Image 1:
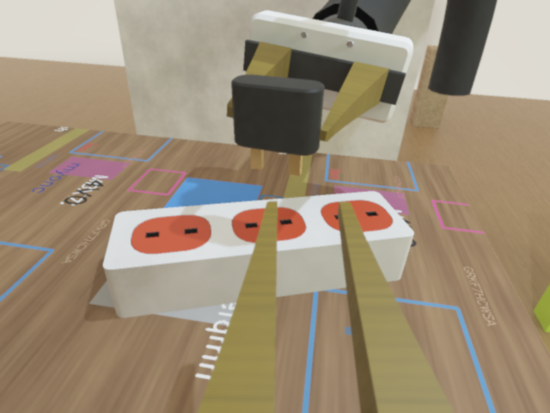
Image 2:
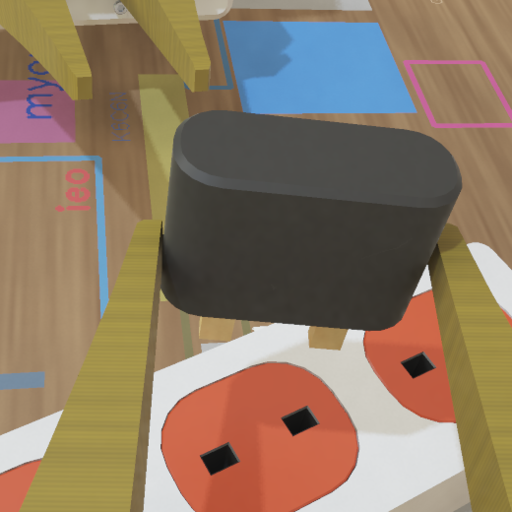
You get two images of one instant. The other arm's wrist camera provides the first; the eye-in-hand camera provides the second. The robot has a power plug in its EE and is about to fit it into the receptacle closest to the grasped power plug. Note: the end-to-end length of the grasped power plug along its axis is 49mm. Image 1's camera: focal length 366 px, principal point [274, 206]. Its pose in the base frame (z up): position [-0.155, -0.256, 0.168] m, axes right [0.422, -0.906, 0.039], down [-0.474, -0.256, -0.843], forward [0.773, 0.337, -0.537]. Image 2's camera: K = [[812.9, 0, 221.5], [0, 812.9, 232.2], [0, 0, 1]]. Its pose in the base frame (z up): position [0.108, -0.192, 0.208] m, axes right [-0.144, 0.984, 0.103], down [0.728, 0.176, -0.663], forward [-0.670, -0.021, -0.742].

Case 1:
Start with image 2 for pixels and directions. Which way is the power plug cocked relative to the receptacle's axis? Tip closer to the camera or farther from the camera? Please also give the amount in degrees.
Closer, 2.3°

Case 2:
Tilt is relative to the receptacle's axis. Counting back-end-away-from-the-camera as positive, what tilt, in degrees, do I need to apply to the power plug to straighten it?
-2.3 degrees

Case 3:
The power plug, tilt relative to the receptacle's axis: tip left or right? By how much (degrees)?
Left, 0.5°

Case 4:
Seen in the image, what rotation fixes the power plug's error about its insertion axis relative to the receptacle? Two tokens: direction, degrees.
anticlockwise 30.0

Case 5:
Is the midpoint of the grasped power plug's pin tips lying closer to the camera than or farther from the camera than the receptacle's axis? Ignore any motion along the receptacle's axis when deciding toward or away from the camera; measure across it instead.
Farther

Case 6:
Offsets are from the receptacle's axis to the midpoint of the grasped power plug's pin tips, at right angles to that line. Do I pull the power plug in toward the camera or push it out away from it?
Pull it in toward the camera, 1.1 mm.
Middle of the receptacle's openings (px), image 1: [268, 223]
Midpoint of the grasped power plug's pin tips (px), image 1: [275, 170]
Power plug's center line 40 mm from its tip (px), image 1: [276, 99]
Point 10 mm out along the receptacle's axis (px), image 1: [269, 210]
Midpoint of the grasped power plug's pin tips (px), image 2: [269, 337]
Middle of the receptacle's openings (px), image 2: [261, 439]
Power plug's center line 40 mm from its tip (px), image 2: [308, 193]
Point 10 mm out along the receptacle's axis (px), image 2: [267, 417]
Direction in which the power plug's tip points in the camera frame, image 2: [-0.12, 0.69, 0.72]
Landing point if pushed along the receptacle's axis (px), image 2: [245, 430]
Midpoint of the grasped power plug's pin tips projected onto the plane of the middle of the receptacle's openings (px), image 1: [273, 226]
